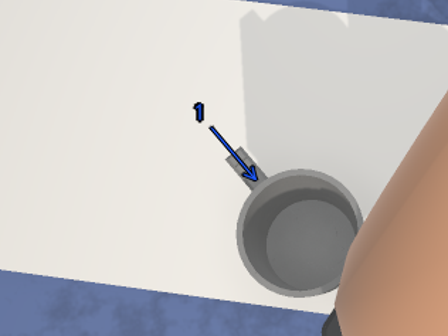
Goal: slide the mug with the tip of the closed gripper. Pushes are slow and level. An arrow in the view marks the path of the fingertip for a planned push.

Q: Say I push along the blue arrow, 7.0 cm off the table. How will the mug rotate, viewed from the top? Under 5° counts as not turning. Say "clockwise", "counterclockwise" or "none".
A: none
